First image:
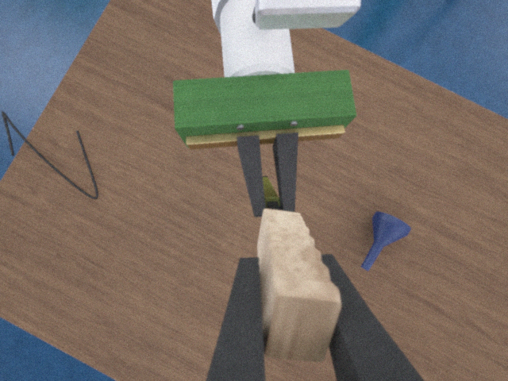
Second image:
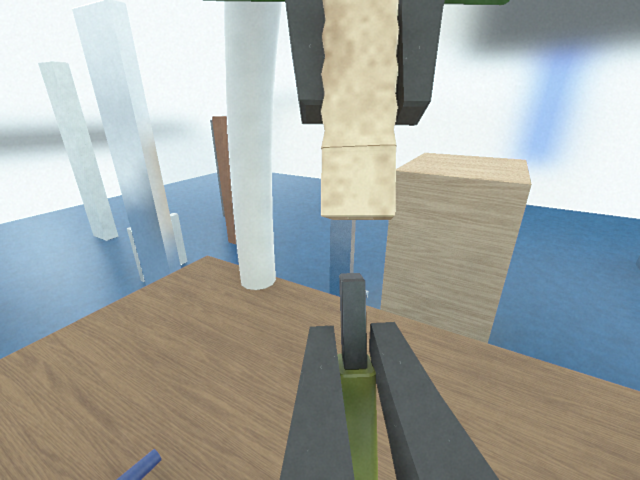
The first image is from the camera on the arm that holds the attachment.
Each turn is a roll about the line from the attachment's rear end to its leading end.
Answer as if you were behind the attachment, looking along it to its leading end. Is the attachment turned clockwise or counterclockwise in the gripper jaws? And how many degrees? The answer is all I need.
10.8° clockwise
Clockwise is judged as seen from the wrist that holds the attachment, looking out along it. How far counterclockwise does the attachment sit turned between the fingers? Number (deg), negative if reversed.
-10.8
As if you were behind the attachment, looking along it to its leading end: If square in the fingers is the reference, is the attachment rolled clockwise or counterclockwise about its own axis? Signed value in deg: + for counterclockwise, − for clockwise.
-10.8
